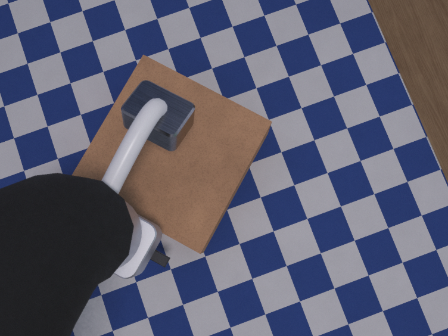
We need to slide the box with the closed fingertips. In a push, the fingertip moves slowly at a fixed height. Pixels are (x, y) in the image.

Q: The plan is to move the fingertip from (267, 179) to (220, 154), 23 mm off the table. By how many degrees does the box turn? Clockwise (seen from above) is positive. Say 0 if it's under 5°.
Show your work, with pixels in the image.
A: In the image, it goes mostly left.
The center of mass is at (174, 156).
The push's line passes above the center of mass.
Pushing left, above the center of mass, turns it counterclockwise.
Answer: -7
